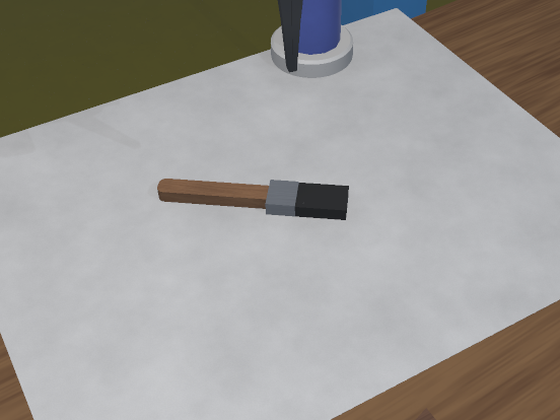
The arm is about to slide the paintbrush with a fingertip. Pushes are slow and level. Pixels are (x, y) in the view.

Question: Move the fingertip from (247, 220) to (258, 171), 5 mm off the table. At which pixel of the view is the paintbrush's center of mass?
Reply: (263, 196)

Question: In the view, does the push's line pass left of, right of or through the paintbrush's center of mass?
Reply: Left of it

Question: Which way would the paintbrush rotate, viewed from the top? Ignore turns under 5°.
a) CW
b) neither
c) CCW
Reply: a
